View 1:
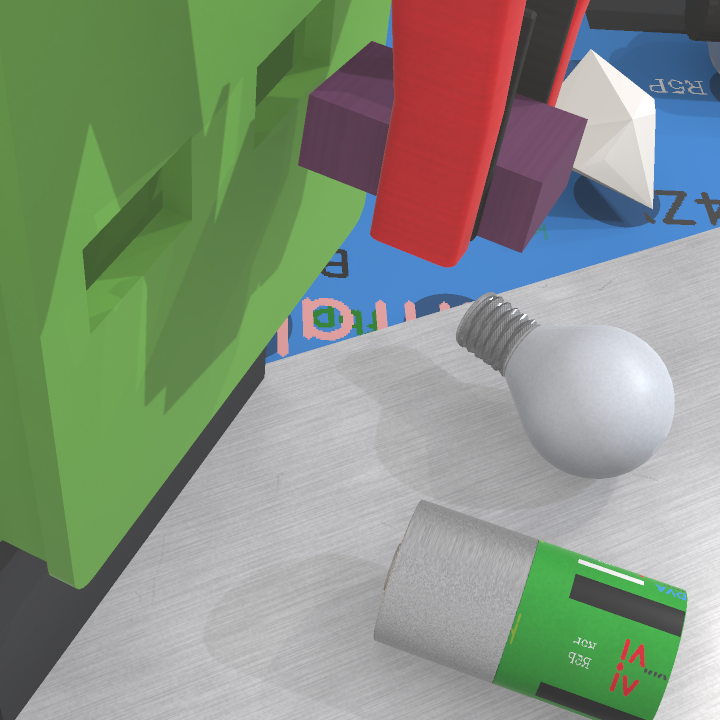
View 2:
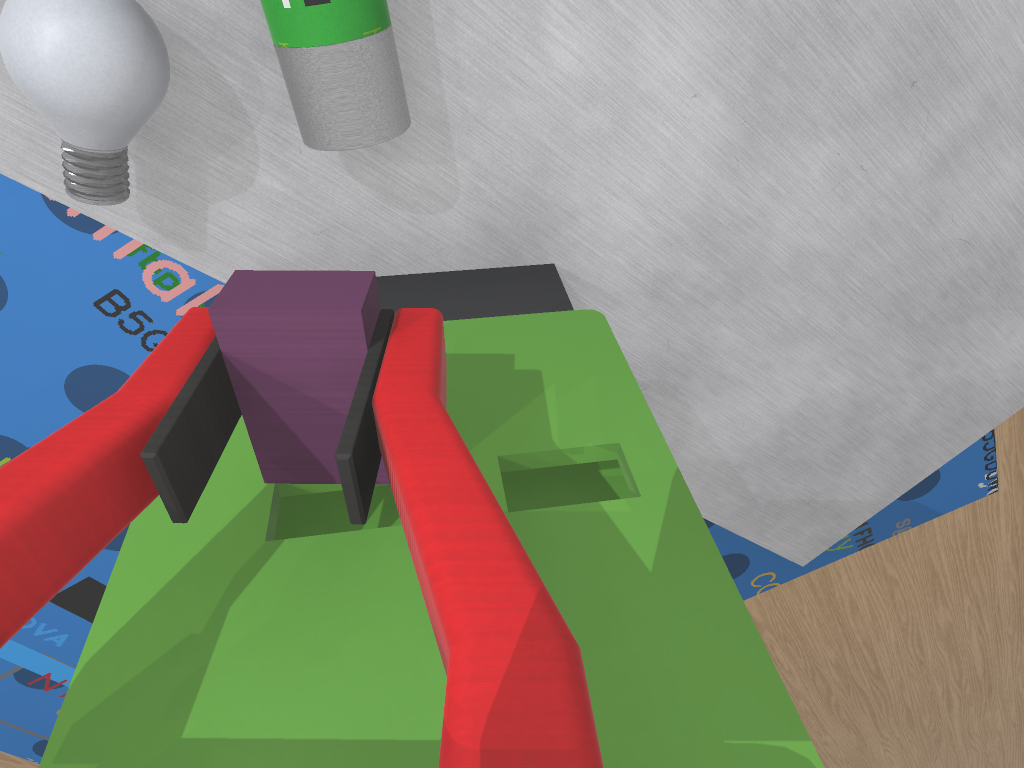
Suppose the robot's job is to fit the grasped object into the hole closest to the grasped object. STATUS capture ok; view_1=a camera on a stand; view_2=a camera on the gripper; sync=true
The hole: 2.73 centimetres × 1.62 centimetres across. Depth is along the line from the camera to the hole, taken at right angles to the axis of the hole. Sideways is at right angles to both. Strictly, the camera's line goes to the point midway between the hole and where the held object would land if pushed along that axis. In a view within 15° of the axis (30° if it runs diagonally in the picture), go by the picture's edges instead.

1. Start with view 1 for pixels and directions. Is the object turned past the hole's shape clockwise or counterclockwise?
clockwise
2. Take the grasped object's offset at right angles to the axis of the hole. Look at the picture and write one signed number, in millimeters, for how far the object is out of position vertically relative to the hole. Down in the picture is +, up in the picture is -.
+3.0 mm
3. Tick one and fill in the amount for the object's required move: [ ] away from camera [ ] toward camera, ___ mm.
Toward camera, 2.7 mm
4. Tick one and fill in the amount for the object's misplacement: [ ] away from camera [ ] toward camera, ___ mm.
Away from camera, 2.7 mm
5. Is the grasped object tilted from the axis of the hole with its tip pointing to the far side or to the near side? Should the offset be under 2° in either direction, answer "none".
none
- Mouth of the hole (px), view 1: (295, 66)
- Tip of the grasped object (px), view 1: (335, 101)
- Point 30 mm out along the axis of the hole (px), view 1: (463, 129)
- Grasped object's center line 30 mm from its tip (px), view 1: (503, 165)
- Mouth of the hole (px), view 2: (340, 501)
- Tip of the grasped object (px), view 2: (334, 460)
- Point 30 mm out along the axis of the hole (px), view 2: (312, 383)
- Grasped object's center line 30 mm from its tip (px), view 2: (305, 334)
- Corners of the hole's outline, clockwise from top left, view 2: (275, 480), (407, 465), (410, 524), (264, 541)
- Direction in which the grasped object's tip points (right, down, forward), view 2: [0.00, 0.79, 0.62]
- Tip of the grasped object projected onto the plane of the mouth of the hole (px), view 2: (340, 486)
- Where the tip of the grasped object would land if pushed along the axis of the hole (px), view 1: (294, 86)
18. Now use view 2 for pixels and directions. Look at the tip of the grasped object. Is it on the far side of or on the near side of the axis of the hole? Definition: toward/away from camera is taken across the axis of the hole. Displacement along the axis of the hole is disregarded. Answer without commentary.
Far side
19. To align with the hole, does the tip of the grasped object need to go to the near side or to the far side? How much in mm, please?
Near side, 4.0 mm
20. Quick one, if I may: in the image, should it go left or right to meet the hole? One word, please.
left
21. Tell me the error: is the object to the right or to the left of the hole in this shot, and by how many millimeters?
To the right, 0.7 millimeters
